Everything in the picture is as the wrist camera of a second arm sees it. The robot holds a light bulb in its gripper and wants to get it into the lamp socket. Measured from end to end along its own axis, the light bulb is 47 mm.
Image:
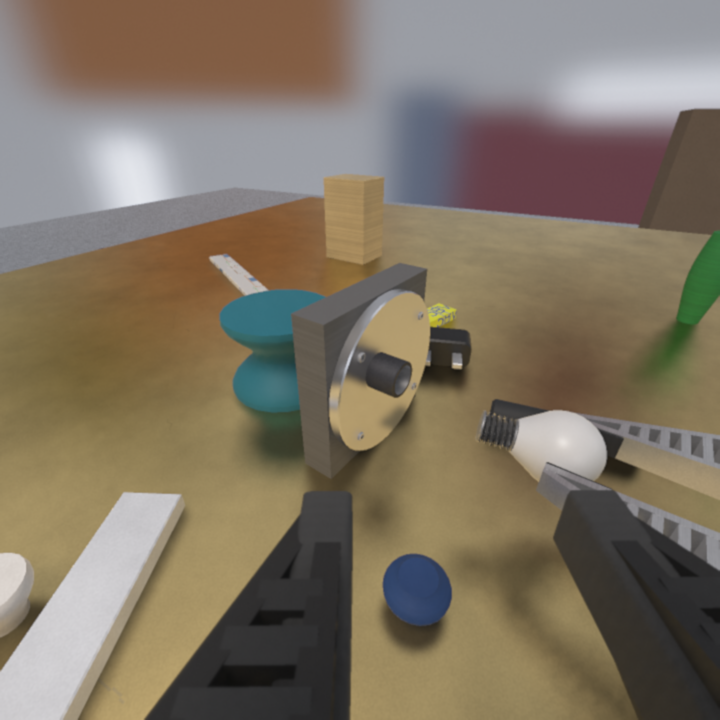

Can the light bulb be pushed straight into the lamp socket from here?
No. Swing the light bulb's tail end 6° toward the bottom of the picture and 17° nearer to the camera, pivoting on its leading end. Shift the light bulb 6.1 mm toward the top of the picture. Then slide it straight in.
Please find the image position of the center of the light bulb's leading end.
[479, 425]
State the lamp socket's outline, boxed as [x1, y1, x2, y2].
[394, 365, 410, 394]
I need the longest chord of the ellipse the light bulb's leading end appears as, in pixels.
32
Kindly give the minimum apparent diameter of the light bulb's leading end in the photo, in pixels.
3
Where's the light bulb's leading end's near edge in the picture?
[481, 425]
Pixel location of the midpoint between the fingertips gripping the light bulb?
[553, 448]
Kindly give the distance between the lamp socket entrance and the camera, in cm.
18.5 cm
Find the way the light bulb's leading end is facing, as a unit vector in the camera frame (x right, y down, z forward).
[-0.94, -0.26, 0.23]
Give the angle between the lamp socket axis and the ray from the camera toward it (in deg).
67
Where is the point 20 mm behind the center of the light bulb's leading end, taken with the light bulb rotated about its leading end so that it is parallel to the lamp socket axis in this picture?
[528, 445]
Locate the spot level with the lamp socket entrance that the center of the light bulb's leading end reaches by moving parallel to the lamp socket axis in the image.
[397, 392]
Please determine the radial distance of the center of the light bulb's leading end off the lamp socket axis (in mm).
6.1
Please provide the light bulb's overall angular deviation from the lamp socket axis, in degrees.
18
